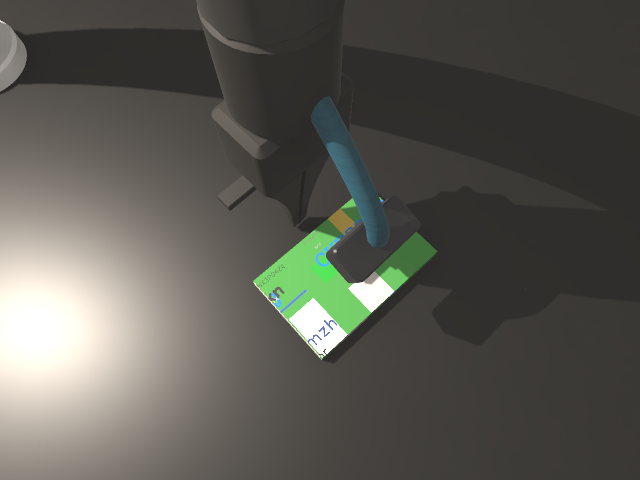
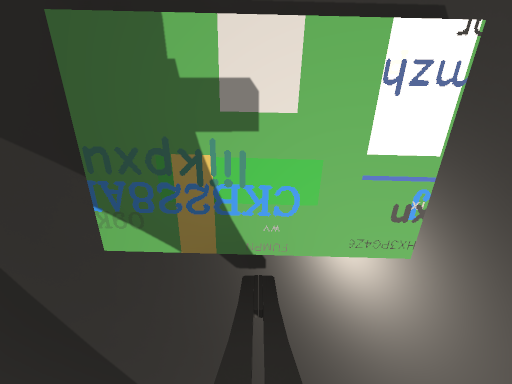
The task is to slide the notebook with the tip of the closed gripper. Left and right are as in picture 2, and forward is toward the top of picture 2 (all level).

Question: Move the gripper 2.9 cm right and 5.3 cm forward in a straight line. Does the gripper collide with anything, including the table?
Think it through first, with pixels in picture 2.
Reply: Path of the gripper's tip: (258, 278) to (332, 170)
Height above the table: 0.6 cm to 0.6 cm
After 1.8 cm, a finger hits the notebook at (296, 254).
Answer: Yes.
